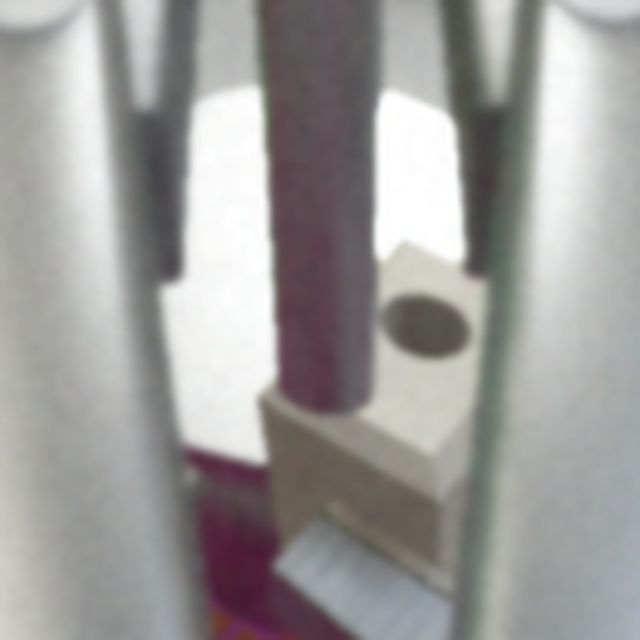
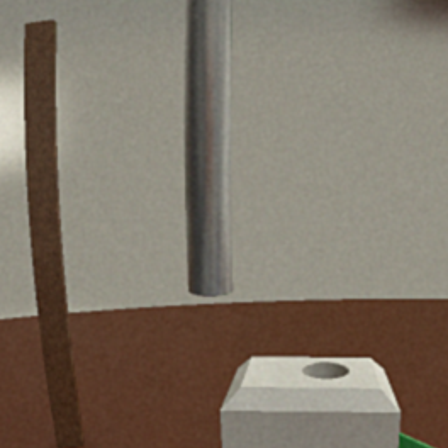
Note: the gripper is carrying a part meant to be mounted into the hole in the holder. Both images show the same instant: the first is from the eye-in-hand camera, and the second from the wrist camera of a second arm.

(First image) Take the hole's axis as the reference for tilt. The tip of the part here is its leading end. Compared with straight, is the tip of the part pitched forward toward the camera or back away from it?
The tip is pitched back away from the camera.
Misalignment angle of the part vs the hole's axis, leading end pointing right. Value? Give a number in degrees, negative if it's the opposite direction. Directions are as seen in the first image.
-2.7
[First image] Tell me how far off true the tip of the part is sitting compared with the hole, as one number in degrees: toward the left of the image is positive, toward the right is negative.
2.7°
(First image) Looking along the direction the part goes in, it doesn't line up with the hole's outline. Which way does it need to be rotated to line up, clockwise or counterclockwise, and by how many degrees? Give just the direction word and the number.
clockwise 20.3
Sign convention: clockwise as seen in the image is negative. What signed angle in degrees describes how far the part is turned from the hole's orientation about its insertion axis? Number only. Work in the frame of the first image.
20.3
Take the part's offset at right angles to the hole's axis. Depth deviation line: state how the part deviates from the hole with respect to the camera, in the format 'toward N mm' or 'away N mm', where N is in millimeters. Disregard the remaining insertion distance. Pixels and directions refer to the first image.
toward 13.0 mm
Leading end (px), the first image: (325, 384)
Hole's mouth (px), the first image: (425, 326)
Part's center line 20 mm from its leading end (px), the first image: (322, 239)
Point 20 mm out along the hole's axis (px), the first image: (420, 184)
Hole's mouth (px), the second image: (325, 369)
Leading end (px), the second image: (210, 290)
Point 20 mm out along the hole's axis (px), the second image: (327, 224)
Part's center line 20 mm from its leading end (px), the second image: (207, 139)
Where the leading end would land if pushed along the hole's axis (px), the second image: (213, 372)
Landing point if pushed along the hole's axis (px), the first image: (333, 456)
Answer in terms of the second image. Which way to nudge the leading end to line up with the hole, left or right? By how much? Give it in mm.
15.5 mm right
